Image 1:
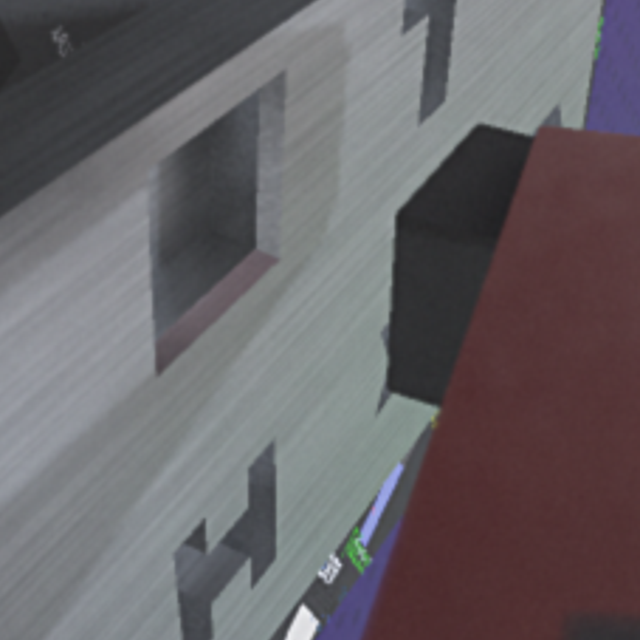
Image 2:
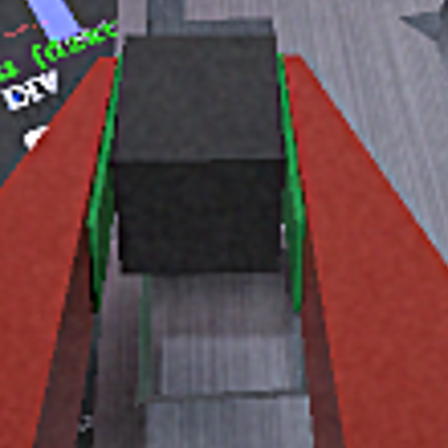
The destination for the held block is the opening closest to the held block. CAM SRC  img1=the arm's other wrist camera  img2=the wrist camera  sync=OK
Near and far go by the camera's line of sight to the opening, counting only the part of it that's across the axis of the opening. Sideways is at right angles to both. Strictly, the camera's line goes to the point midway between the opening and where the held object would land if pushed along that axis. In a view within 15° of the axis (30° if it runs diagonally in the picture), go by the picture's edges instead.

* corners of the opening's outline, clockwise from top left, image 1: [160, 179], [276, 91], [271, 254], [166, 352]
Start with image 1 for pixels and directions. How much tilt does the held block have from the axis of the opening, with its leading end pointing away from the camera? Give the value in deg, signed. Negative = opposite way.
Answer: -1
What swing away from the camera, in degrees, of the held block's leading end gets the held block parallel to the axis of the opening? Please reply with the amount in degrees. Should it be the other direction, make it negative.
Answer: 1
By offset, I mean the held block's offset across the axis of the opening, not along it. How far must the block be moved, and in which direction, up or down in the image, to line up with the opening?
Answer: 4 mm down
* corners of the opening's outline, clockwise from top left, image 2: [153, 245], [287, 241], [303, 381], [152, 387]
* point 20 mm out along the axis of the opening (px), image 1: [394, 287]
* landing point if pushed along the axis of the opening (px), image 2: [196, 298]
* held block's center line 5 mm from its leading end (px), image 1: [478, 267]
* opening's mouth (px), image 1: [221, 220]
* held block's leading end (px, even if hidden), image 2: [200, 207]
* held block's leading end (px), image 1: [430, 253]
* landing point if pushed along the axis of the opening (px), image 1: [230, 179]
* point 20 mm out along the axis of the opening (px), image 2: [230, 229]
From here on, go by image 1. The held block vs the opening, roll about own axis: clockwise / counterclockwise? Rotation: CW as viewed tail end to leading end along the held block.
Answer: clockwise
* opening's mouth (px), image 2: [224, 309]
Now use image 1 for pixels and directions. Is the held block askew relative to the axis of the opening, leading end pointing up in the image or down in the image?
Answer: down
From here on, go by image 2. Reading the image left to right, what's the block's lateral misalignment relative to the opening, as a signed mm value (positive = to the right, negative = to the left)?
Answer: -4 mm
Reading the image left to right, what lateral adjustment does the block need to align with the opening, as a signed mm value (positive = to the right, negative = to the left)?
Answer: +4 mm
